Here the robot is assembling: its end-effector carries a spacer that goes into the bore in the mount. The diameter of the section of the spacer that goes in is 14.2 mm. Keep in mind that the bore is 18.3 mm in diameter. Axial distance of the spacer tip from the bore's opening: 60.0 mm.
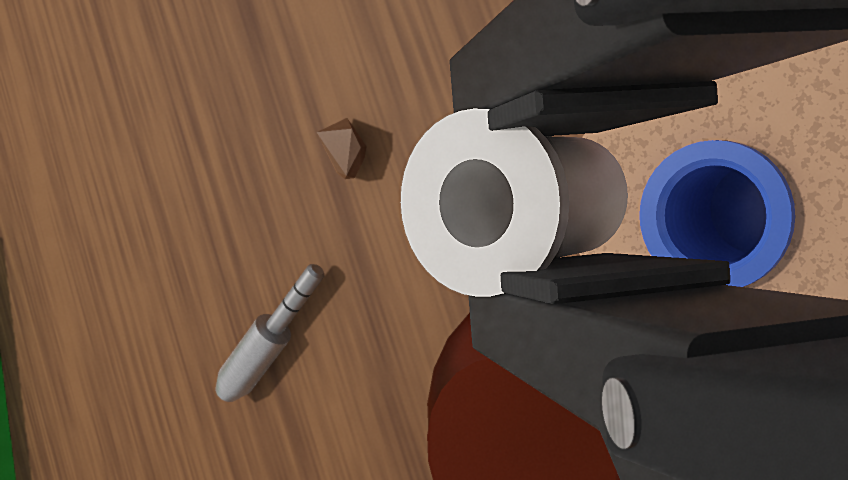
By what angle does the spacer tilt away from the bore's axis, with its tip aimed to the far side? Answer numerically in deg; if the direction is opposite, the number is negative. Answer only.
0.0
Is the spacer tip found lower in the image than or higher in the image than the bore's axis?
higher
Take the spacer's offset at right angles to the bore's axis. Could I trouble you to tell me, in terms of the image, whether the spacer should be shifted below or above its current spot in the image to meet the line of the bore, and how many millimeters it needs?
Below, 6 mm
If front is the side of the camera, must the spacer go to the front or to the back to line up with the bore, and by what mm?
To the back, 3 mm.
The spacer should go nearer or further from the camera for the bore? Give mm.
Further, 3 mm.
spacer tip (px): (573, 195)
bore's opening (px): (711, 216)
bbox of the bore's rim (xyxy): [662, 165, 764, 266]
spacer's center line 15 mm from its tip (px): (510, 200)
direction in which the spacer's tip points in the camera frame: [0.59, -0.08, 0.81]
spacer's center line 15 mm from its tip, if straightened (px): (510, 200)
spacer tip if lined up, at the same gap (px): (556, 243)
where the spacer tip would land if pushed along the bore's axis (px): (725, 182)
